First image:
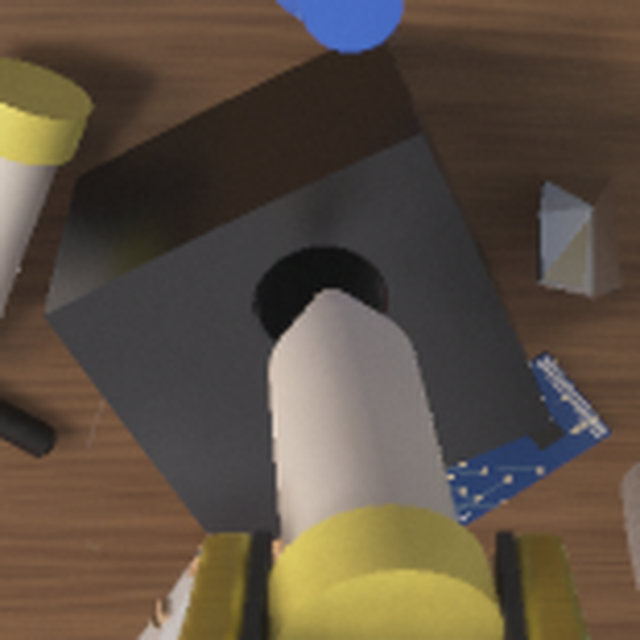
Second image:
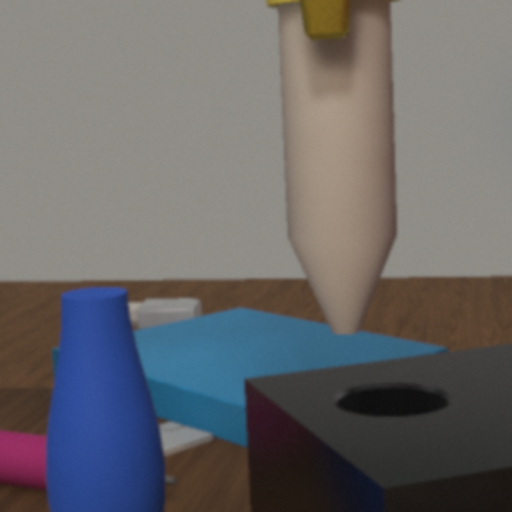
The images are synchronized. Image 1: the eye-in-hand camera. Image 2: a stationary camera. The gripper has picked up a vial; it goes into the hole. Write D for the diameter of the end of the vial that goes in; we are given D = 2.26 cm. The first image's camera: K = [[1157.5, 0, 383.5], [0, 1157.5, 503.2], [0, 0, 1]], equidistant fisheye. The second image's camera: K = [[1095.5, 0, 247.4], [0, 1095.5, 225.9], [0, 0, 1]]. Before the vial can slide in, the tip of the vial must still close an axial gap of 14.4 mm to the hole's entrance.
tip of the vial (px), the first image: (331, 303)
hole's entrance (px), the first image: (320, 305)
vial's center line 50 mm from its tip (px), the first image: (363, 496)
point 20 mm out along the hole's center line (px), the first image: (330, 366)
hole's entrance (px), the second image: (391, 399)
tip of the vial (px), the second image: (345, 331)
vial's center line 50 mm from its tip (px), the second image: (337, 90)
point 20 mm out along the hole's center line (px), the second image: (388, 305)
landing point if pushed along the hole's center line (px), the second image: (348, 398)
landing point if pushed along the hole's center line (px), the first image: (324, 261)
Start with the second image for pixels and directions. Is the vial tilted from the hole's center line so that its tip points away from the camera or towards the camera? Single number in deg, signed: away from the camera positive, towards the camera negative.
0
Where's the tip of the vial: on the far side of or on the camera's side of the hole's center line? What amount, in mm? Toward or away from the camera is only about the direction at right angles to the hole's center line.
far side, 1.0 mm
